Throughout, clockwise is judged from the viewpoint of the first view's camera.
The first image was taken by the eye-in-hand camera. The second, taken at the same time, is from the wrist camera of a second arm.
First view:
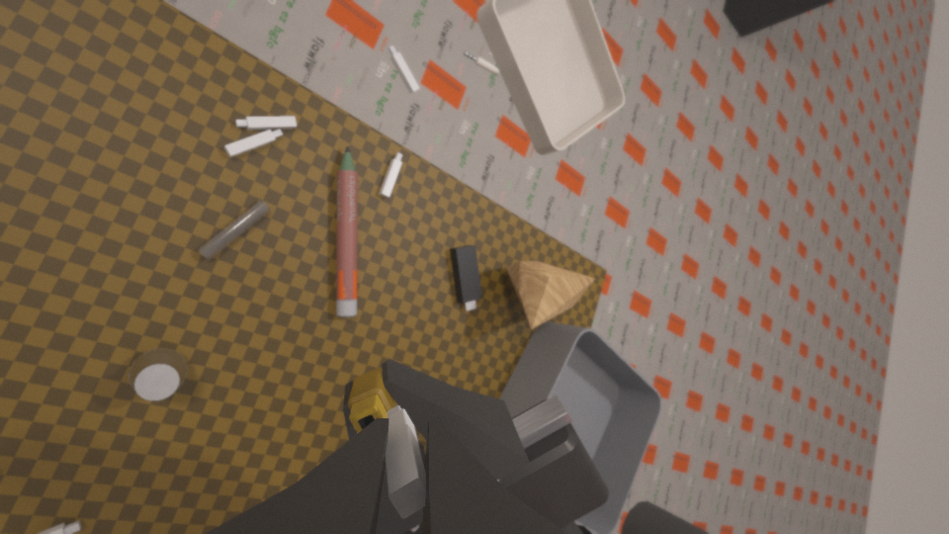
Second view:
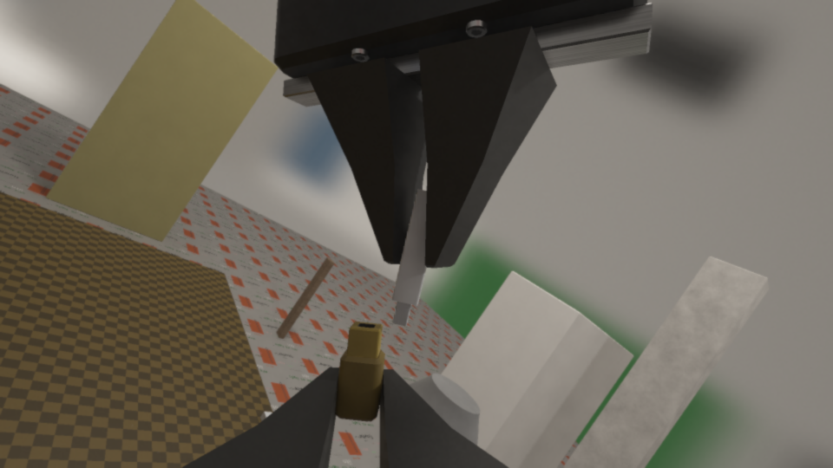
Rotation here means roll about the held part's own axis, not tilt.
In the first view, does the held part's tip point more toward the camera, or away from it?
Away

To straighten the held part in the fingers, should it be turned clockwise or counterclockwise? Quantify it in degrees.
Clockwise, 31.7°

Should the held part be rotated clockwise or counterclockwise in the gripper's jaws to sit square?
Clockwise
